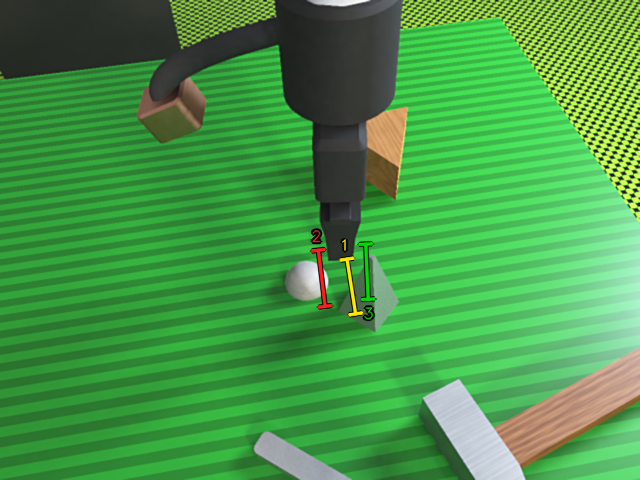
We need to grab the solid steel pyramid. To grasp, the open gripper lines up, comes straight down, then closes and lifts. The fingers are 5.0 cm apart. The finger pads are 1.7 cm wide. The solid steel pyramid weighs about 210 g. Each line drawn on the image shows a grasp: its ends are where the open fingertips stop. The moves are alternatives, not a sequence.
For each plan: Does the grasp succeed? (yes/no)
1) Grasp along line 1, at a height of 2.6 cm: no
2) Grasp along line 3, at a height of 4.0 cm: yes
